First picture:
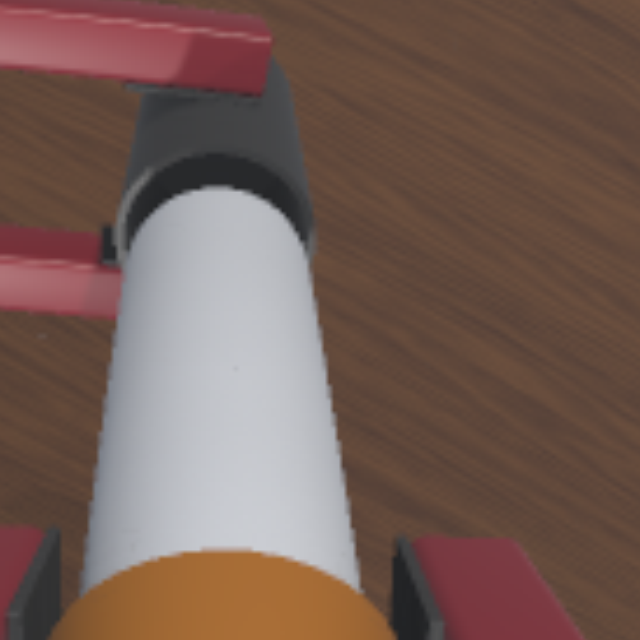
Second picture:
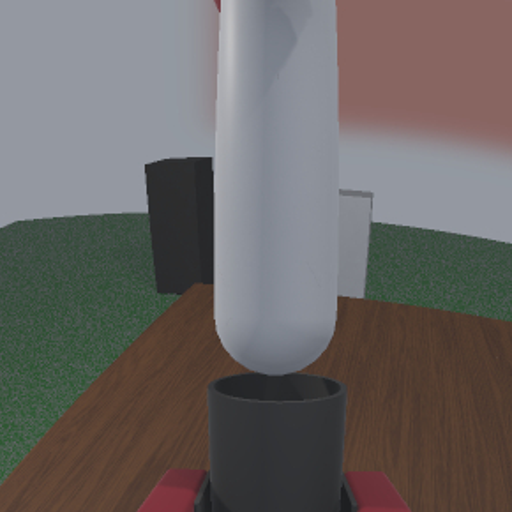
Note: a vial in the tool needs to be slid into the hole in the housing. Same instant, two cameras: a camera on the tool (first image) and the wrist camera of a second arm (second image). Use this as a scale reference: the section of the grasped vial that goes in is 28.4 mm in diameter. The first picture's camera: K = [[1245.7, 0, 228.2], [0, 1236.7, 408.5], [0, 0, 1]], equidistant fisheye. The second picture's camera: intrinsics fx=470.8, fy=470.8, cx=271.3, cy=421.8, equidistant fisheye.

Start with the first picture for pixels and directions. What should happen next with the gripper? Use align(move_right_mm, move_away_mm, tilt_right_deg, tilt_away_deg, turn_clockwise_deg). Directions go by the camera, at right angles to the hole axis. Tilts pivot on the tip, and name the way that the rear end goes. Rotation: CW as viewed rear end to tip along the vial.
align(-0.1, 0.6, 0, 0, 0)
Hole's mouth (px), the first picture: (215, 239)
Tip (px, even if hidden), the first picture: (216, 243)
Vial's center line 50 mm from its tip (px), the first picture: (218, 398)
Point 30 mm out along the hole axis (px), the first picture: (214, 321)
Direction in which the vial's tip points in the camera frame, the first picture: [-0.01, -0.52, 0.85]
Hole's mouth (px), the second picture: (277, 385)
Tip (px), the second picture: (274, 373)
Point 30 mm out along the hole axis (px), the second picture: (279, 258)
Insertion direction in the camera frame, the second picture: [-0.01, 0.95, 0.30]
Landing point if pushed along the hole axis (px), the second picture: (274, 384)
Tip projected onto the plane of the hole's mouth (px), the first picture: (216, 236)
